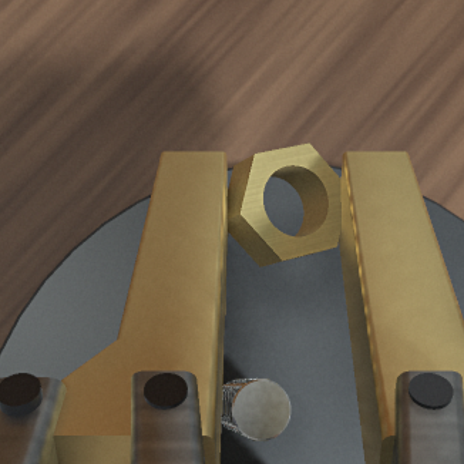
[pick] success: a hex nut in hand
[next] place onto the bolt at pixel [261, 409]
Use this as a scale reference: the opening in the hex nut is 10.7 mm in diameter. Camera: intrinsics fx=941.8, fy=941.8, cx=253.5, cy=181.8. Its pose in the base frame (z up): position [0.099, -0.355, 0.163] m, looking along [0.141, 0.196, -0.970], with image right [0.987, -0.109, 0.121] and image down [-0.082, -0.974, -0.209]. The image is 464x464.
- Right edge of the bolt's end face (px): (291, 409)
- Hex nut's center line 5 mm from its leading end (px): (286, 204)
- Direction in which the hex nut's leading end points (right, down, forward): [-0.39, 0.19, 0.90]
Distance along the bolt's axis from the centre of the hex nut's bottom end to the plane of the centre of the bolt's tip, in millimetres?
Can't tell exactly when looking along the axis: about 0 to 13 mm. A look from the side would help.
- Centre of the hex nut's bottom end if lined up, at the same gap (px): (271, 411)
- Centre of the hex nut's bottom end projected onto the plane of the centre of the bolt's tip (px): (263, 222)
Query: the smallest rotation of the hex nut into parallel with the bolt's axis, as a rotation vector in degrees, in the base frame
[-2, -16, 0]
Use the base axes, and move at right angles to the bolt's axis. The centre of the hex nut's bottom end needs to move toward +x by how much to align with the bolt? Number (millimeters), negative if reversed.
-3.6
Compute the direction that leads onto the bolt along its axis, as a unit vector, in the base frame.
[0.00, 0.00, -1.00]
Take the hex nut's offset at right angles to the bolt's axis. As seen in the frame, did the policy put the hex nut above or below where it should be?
Above
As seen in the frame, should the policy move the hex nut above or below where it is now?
Below
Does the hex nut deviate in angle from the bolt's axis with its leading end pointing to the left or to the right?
Left
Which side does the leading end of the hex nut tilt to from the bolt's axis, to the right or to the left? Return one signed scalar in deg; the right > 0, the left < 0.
-16
